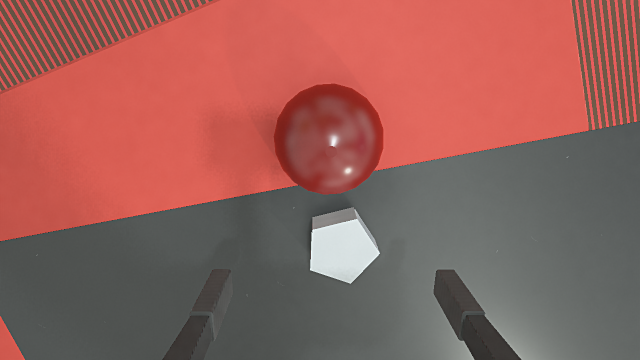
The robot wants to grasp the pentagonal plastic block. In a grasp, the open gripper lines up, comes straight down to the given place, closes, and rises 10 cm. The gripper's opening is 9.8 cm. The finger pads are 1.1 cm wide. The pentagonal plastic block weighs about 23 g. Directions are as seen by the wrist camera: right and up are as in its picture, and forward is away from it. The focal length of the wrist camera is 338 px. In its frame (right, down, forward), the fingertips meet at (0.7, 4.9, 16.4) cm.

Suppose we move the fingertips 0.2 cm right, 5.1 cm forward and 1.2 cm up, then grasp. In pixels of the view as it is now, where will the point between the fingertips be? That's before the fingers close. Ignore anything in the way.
(333, 237)

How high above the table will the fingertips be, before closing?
1.3 cm

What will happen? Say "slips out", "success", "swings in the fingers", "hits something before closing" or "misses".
success
